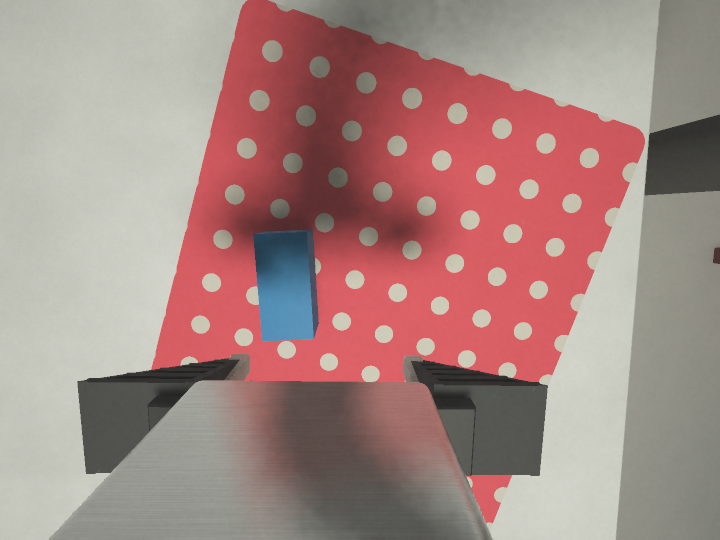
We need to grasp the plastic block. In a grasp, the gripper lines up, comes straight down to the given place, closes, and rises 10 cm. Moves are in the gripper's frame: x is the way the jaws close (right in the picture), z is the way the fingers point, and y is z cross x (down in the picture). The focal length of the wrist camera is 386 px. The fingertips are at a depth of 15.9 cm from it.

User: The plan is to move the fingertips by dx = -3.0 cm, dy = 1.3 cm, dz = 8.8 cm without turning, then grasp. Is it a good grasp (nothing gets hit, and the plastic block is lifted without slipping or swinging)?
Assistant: Yes
